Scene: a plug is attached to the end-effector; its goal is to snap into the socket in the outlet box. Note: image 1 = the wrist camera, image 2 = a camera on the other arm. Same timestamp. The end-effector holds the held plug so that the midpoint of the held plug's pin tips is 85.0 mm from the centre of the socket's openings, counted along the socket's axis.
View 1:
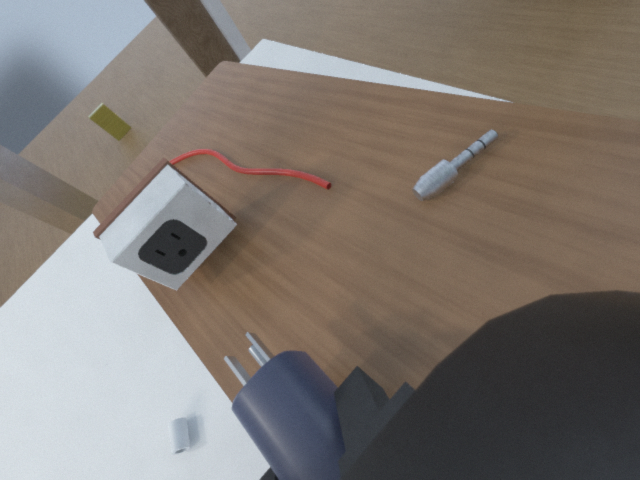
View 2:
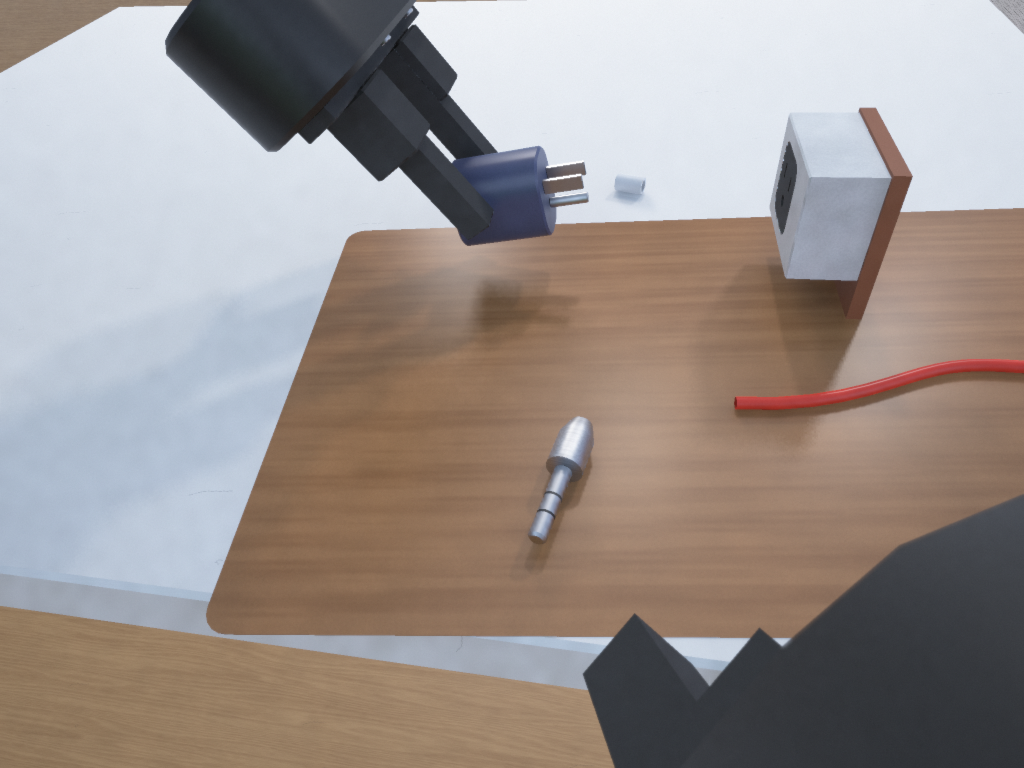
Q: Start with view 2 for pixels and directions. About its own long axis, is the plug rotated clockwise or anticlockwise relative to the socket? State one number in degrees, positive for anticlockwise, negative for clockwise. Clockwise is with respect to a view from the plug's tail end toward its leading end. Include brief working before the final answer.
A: Across its leading end, its midline runs from x=583, y=167 to x=589, y=201
Matched to the socket, that would run from x=582, y=168 to x=589, y=201
So it's rolled about 1° anticlockwise
Final answer: 1
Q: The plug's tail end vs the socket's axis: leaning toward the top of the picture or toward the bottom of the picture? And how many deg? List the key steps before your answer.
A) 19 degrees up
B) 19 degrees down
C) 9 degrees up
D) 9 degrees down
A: Leading end at x=586, y=185
30 mm back along its center line: x=521, y=194
If it were straight, that would be at x=519, y=184
The difference has a component of 10.6 px toward the bottom of the picture
At about 2.29 px/mm, that's 10.6 / 2.29 = 4.6 mm
Its tail end leans asin(4.6 / 30) = 9° that way, so its leading end points toward the top of the picture
Final answer: D
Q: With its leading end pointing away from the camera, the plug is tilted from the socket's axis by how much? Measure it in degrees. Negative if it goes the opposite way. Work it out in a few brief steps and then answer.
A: If it were straight, the plug would be seen about 93° from end-on
It's seen about 99° from end-on
Its tail end leans 99 - 93 = 6° further from the camera, so its leading end points nearer to the camera
Final answer: -6
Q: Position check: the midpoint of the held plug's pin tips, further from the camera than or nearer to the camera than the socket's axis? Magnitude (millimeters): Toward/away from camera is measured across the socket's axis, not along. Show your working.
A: View 2: leading end at x=586, y=185, socket at x=785, y=188
View 1: leading end at x=245, y=345, socket at x=175, y=248
Let g be the gap along the axis, d the offset away from view 2's camera, and s the offset downward in view 2
s ≈ -0.2 mm
In view 2 it looks 82.8 mm out along the axis: 0.98 g + 0.2 d = 82.8
In view 1 it looks 1.3 mm across the axis (right is positive): -0.65 d + 0.76 s = 1.3
Solving: g = 84.9 mm, d = -2.2 mm
Final answer: 2.2 mm nearer
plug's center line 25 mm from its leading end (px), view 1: x=282, y=392
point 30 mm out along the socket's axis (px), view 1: x=194, y=277
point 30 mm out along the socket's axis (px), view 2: x=713, y=187
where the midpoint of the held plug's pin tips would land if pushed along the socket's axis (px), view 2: x=786, y=187
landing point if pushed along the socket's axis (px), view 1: x=175, y=245
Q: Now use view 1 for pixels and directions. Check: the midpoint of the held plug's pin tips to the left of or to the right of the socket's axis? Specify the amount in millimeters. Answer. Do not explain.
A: 1.3 mm right
